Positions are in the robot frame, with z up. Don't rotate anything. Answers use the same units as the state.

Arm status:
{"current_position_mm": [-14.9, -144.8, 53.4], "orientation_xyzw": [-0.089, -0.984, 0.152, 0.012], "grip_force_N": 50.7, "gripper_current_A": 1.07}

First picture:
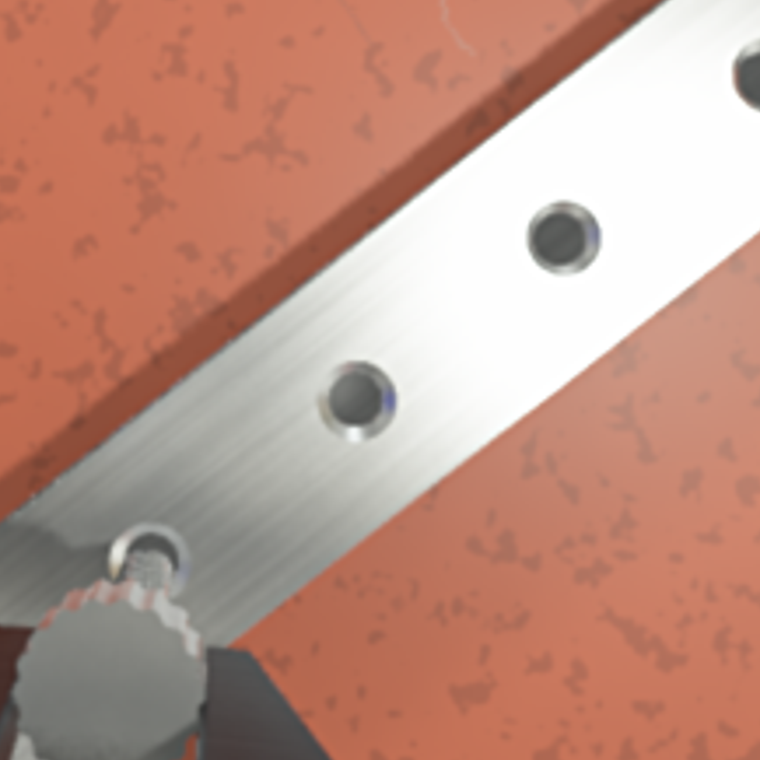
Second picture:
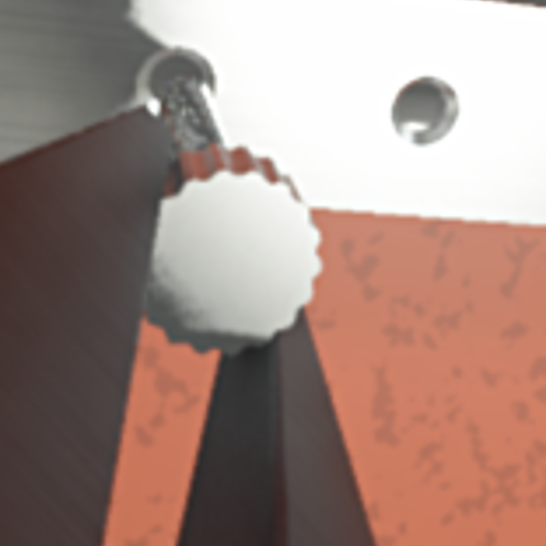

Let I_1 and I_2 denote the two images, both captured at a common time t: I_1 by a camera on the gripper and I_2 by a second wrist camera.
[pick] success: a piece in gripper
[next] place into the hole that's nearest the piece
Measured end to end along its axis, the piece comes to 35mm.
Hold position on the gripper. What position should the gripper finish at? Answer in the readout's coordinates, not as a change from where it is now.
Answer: [-14.9, -144.8, 53.4]
